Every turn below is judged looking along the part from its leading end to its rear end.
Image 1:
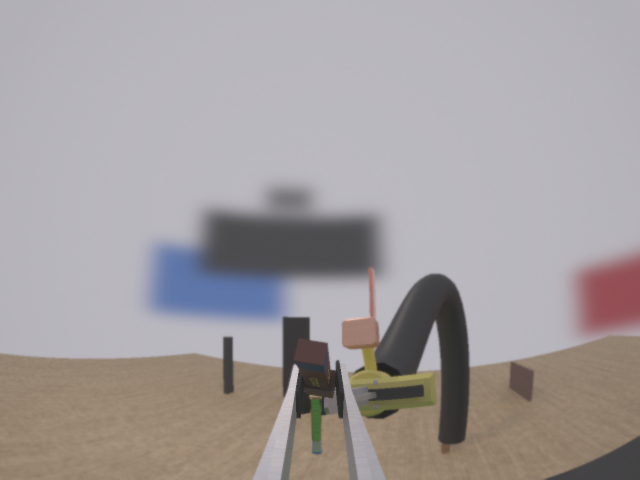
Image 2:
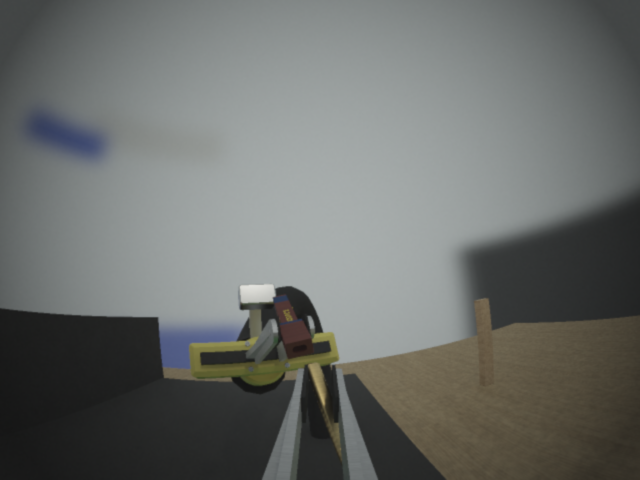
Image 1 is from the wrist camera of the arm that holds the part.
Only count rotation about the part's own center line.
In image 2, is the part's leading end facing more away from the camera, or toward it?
Toward

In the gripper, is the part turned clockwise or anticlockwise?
Anticlockwise
